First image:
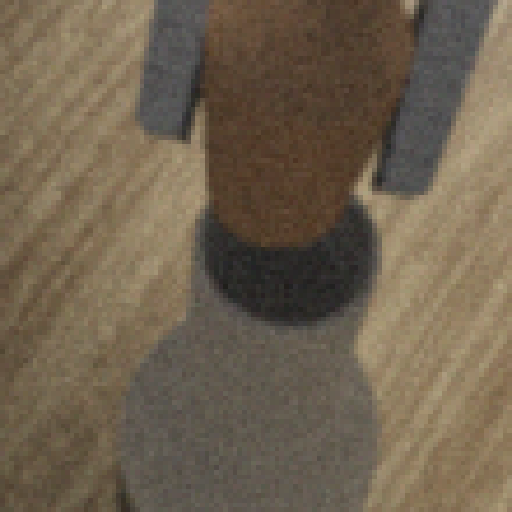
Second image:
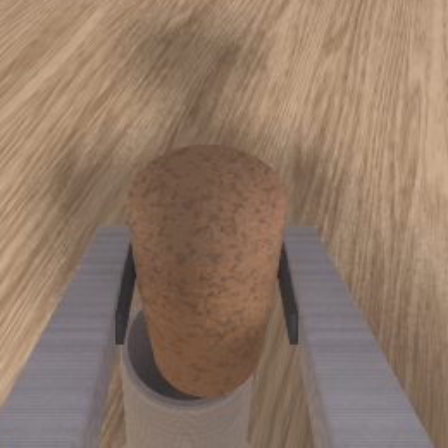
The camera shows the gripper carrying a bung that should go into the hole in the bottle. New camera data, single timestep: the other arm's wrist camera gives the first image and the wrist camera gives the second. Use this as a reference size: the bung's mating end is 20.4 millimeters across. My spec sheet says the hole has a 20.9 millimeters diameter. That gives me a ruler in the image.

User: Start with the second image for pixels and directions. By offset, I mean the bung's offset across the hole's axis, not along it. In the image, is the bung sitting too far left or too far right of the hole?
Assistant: Right

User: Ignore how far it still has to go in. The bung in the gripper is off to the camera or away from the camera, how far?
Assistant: To the camera, 4.8 mm.

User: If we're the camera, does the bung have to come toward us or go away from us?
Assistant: away from us
